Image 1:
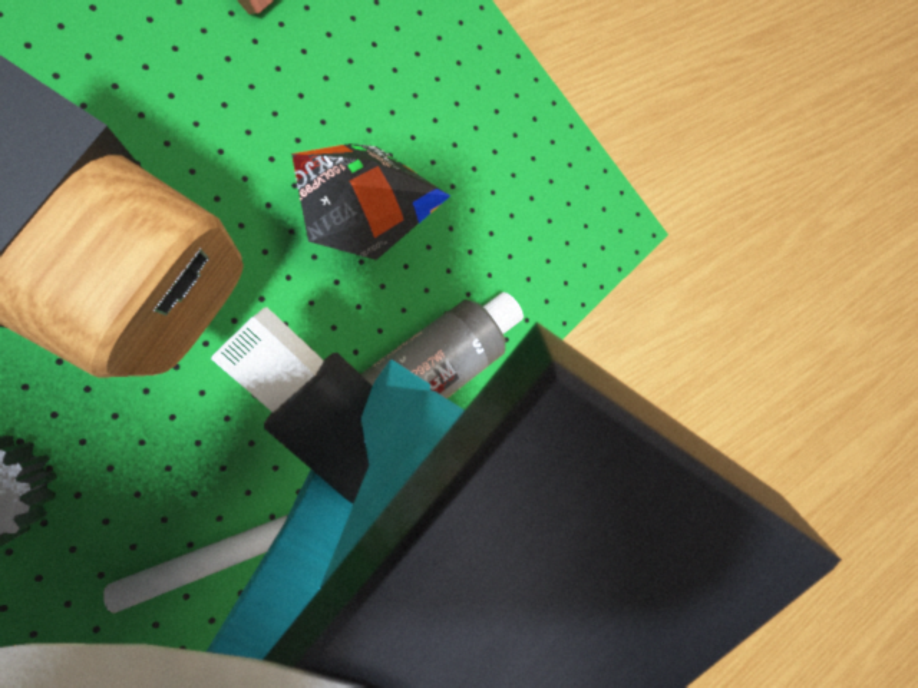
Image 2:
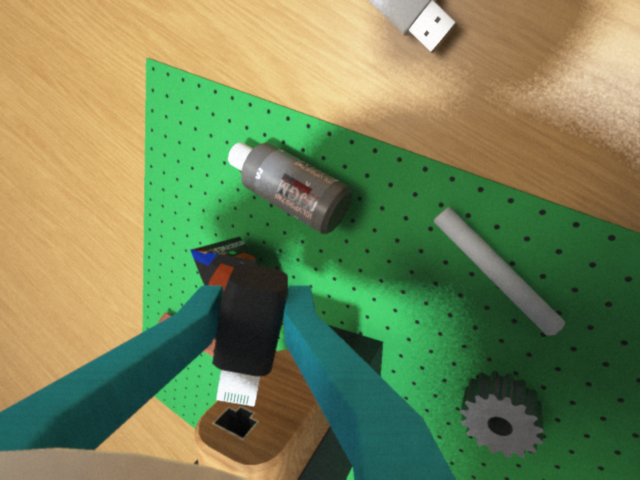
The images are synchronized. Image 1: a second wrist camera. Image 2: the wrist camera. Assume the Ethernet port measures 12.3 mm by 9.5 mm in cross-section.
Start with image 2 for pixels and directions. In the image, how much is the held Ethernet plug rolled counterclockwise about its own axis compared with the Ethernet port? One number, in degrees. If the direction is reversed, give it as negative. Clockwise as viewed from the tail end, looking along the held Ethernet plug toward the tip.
28
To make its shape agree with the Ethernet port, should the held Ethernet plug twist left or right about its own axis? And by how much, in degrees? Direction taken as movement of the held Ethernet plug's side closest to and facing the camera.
left, 28°
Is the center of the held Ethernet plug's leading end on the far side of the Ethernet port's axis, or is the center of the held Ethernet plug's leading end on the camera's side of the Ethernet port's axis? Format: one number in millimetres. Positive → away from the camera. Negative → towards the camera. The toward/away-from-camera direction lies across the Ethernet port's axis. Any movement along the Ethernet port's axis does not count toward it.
-1.6
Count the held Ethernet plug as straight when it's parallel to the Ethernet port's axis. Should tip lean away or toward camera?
toward
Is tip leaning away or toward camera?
away
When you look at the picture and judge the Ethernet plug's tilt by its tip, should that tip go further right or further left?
The tip should go further right.
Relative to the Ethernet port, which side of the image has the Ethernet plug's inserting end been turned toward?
Left
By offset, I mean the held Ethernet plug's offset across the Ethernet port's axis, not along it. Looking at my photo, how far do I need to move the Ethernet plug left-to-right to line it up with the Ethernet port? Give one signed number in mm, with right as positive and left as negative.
-1.5 mm
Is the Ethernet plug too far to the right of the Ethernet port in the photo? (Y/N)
Y
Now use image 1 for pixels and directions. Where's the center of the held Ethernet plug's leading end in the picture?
(238, 331)
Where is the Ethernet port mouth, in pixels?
(182, 283)
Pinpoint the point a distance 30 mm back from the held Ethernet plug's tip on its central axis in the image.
(355, 438)
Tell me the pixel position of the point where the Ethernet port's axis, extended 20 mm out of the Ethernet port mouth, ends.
(281, 343)
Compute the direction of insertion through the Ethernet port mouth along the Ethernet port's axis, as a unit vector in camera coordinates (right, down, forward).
[-0.81, -0.54, -0.21]
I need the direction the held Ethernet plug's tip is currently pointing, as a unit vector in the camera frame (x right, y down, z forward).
[-0.66, -0.70, -0.26]
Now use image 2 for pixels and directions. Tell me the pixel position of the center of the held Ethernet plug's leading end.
(237, 395)
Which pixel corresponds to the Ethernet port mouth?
(235, 422)
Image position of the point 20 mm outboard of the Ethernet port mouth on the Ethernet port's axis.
(230, 374)
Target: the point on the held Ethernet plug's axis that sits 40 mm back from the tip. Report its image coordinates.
(258, 286)
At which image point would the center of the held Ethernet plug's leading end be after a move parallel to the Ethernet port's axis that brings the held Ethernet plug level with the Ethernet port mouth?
(240, 425)
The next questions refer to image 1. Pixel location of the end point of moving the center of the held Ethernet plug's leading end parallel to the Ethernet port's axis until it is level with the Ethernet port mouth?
(175, 292)
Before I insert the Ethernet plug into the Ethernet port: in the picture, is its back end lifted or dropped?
Dropped
